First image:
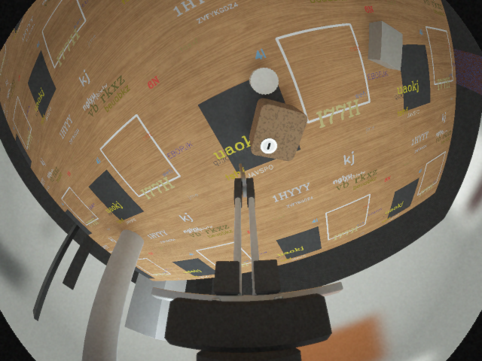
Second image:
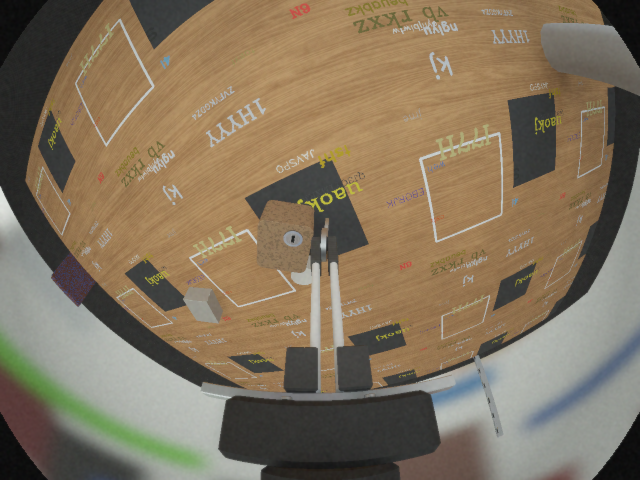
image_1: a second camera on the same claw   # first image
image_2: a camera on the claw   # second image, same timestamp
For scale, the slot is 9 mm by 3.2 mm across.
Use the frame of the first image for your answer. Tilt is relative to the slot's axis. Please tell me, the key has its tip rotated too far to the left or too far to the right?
Too far to the left.

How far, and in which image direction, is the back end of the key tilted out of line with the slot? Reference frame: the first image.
5° to the right

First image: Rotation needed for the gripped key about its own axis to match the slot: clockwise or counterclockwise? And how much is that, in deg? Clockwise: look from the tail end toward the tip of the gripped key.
Can't tell exactly from this view: probably between 26 deg clockwise and 7 deg counterclockwise. I'd look again from closer, or from another side.

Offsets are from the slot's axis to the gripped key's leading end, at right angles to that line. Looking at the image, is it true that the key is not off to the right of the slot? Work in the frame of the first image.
Yes

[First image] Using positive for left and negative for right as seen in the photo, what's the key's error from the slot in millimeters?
+38 mm

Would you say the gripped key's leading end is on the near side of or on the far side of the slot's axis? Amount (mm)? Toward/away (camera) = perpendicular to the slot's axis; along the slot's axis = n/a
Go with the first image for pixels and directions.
18 mm to the far side

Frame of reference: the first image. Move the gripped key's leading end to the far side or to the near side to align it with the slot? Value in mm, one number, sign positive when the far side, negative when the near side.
-18

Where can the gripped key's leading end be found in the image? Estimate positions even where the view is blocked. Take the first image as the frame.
(240, 165)

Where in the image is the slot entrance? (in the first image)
(268, 146)

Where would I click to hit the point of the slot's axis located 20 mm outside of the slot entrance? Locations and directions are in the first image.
(271, 153)

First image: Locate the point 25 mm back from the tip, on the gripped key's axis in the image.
(242, 177)

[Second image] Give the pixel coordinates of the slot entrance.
(292, 239)

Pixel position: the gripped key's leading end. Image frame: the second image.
(327, 220)

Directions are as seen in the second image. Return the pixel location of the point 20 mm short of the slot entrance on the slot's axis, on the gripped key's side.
(291, 251)

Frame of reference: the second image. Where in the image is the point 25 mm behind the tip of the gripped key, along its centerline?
(325, 235)

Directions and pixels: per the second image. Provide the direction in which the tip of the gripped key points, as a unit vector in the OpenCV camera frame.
[0.08, -0.58, 0.81]

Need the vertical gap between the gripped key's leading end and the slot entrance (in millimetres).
4

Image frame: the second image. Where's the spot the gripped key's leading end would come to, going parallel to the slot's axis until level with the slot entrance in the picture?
(327, 218)

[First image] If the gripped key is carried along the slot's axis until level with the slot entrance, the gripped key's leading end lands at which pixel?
(240, 163)
